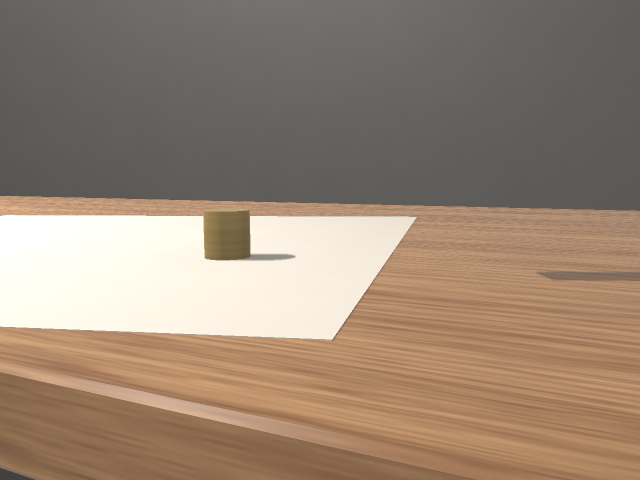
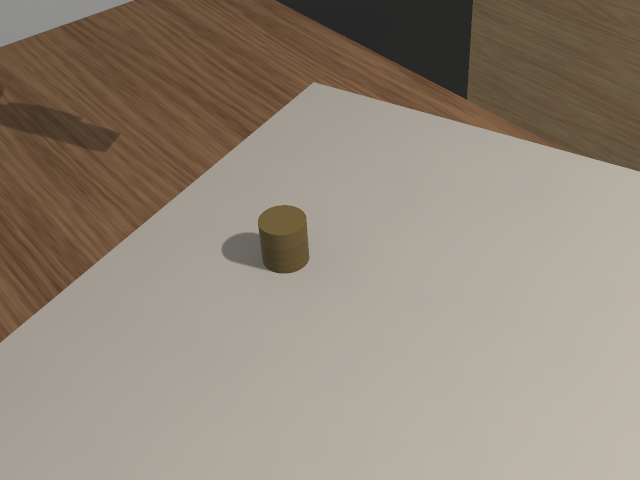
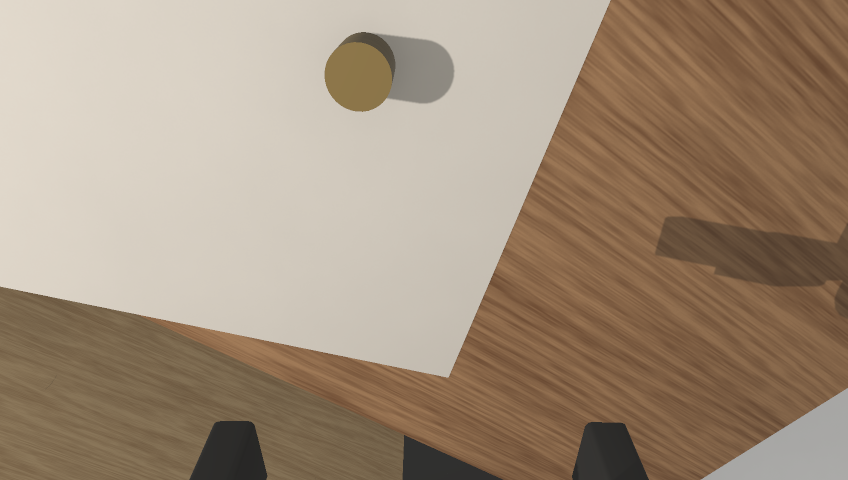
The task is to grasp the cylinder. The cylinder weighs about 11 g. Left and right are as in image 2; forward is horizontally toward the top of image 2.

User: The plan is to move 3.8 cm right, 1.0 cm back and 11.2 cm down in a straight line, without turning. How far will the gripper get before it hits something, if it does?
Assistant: All the way
